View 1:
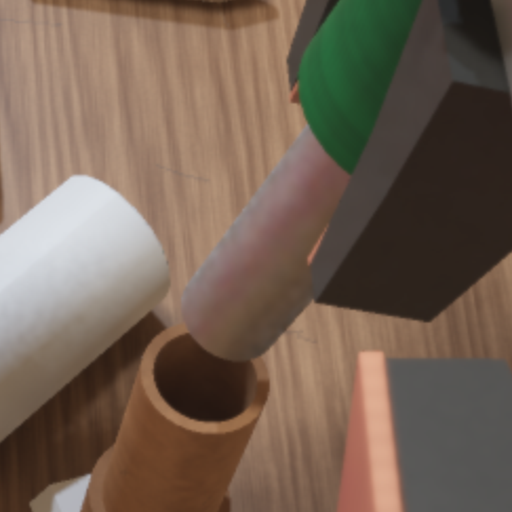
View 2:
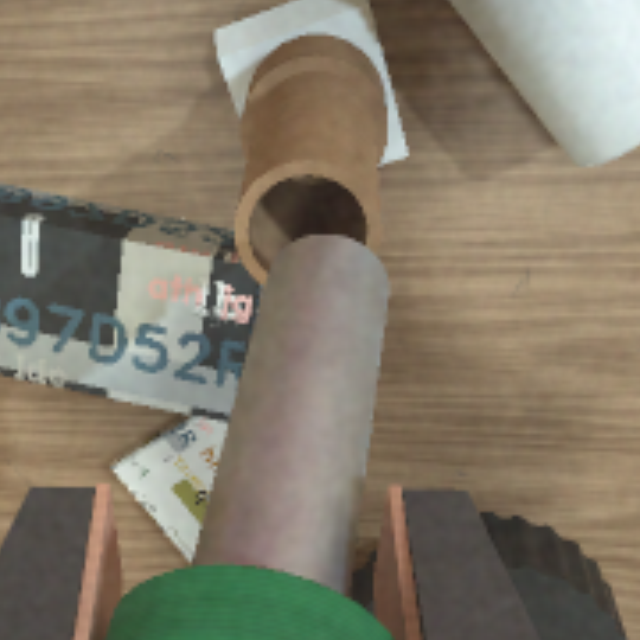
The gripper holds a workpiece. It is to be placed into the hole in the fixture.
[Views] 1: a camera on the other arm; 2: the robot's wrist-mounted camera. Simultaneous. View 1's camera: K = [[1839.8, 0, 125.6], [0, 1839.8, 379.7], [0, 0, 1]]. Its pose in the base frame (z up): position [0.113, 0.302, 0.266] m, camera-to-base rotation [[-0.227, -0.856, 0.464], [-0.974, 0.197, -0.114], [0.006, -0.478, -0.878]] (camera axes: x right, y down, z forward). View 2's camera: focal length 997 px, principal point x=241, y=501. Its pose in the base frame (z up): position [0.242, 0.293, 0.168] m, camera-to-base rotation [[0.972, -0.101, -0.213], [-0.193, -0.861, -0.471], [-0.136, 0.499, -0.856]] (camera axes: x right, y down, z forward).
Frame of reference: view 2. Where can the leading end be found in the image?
x=327, y=286

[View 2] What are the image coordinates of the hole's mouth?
x=307, y=233

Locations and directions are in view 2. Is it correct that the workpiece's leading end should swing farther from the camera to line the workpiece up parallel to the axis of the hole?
Yes

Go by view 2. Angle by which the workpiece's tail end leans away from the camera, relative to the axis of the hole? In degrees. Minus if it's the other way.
+9

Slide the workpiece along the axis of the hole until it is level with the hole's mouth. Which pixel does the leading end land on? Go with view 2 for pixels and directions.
x=329, y=242

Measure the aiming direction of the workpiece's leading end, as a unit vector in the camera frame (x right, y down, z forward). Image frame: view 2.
[0.17, -0.74, 0.65]

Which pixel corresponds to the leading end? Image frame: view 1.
x=230, y=314

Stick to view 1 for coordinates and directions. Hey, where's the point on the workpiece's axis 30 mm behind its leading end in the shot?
x=324, y=198

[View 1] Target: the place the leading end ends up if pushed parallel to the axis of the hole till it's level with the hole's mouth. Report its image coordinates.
x=212, y=360

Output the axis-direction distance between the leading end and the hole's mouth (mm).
11 mm

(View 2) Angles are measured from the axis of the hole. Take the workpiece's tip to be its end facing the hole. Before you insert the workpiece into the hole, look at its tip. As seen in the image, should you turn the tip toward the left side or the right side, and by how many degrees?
The left side, 6 degrees

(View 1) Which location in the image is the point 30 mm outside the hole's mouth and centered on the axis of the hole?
x=254, y=247

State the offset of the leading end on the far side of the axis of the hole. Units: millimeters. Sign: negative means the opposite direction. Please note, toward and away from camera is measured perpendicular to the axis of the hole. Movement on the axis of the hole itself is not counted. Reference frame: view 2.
+1

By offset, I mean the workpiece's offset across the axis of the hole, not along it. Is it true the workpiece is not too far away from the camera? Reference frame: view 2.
No

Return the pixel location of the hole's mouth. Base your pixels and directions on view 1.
x=205, y=376

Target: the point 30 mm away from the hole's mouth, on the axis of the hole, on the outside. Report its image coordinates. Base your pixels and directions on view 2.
x=298, y=364

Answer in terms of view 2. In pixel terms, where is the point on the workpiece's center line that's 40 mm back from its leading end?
x=273, y=564

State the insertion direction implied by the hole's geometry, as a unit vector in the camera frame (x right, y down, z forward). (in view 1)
[-0.16, 0.52, 0.84]

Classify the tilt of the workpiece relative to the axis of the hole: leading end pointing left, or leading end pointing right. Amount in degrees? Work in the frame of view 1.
Left, 11°

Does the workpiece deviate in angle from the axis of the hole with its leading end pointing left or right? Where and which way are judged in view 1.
Left
